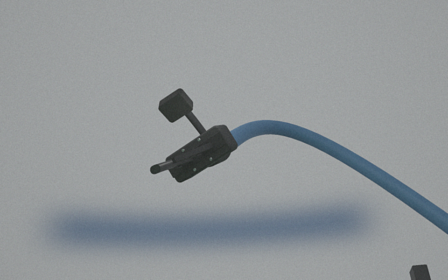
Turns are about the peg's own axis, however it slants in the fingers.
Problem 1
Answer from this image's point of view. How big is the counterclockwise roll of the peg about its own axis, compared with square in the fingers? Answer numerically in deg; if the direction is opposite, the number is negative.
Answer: -7

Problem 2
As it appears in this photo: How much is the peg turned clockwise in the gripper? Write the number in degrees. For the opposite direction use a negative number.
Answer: 7
